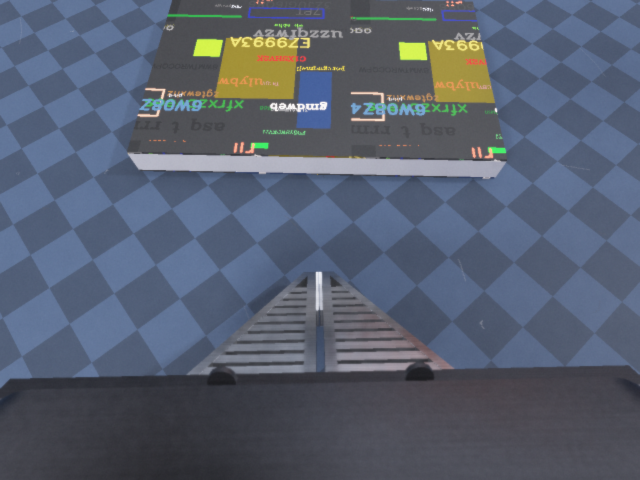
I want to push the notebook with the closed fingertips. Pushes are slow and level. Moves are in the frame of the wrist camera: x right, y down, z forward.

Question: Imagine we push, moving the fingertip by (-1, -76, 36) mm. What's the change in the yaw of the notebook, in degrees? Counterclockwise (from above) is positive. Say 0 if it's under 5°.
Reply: 0
